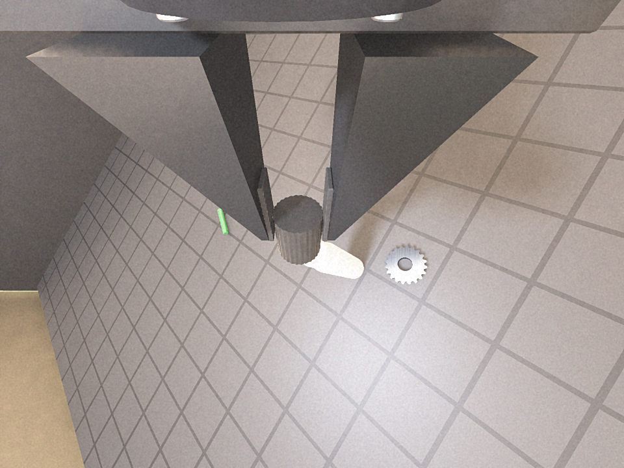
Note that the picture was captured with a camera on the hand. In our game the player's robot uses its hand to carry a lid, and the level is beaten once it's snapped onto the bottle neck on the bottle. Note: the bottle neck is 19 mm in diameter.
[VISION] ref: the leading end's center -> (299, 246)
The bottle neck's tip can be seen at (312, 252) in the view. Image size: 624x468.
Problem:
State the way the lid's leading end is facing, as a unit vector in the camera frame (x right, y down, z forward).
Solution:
[0.00, 0.60, 0.80]
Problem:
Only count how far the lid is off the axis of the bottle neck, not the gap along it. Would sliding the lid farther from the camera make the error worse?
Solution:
Yes
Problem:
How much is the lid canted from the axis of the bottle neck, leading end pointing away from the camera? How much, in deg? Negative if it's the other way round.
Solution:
14.7
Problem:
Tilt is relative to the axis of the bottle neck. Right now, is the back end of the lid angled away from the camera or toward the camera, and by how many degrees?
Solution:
Toward the camera, 14.7 degrees
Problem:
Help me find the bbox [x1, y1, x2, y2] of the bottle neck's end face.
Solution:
[299, 237, 325, 266]
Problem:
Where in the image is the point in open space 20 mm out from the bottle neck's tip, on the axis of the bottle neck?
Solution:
(297, 246)
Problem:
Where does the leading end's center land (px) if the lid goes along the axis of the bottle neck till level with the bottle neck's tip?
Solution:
(311, 250)
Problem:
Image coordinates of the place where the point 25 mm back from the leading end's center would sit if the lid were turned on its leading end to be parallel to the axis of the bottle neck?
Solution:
(275, 236)
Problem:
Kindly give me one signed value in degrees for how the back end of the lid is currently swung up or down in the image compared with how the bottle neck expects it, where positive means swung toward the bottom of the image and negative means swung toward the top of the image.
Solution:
-29.9°
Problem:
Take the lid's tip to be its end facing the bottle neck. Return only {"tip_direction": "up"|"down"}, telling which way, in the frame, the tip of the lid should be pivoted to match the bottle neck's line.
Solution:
{"tip_direction": "up"}
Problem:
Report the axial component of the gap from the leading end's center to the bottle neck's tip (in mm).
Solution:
16 mm
